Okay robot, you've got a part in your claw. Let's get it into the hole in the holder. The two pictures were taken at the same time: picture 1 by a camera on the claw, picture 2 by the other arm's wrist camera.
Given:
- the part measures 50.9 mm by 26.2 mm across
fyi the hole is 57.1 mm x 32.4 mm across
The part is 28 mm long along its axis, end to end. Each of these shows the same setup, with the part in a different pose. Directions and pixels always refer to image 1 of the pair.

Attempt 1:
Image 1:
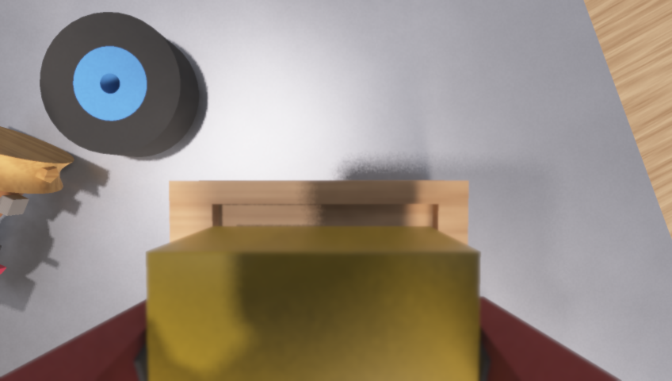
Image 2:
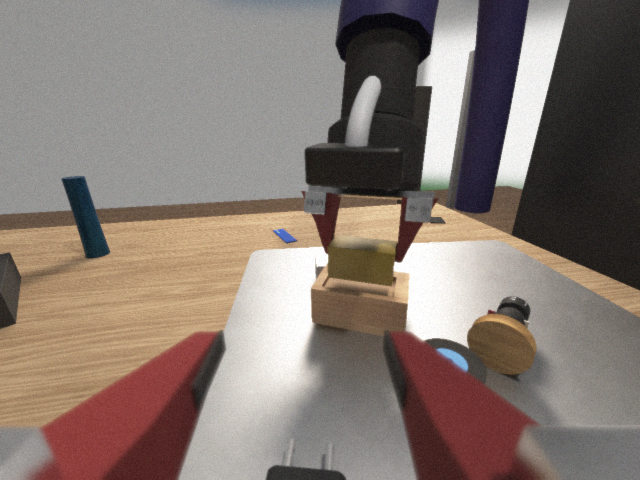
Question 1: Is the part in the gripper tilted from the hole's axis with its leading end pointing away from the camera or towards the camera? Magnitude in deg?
0°
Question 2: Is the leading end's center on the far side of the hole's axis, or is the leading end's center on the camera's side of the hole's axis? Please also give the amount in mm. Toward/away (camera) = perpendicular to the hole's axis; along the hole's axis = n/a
Far side, 1.7 mm
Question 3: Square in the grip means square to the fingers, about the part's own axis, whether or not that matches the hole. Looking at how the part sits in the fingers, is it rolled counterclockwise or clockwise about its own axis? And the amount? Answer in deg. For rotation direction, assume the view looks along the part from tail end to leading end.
0°
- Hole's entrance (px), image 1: [325, 267]
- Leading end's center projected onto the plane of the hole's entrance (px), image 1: [322, 274]

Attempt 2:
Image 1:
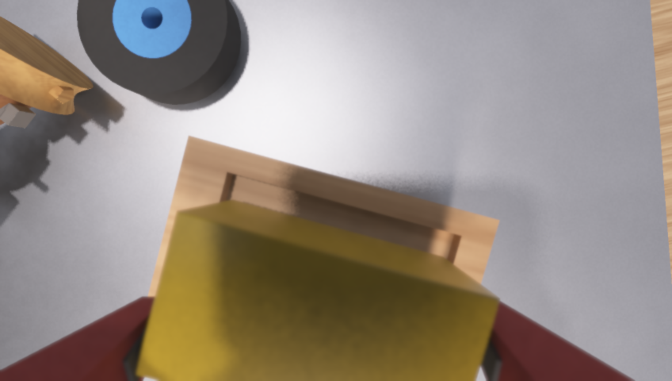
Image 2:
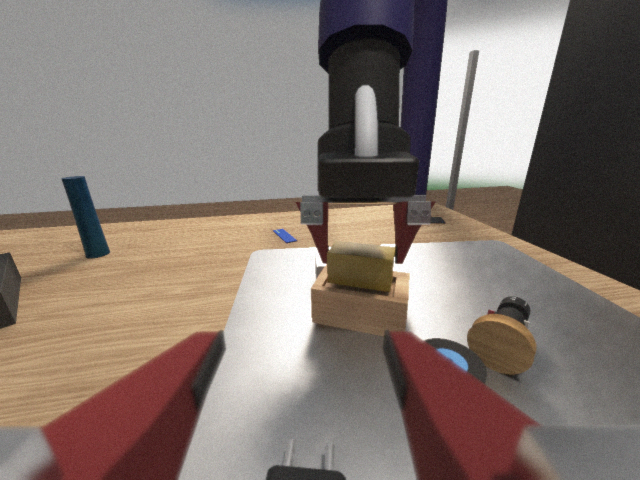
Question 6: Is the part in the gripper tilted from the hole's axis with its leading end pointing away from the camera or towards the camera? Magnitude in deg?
0°
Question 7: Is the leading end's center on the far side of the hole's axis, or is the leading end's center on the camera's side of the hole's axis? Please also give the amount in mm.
Far side, 2.7 mm
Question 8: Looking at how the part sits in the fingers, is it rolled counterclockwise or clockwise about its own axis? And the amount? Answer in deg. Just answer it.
Clockwise, 15°
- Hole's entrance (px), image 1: [326, 269]
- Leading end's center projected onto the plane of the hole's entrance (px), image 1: [323, 280]
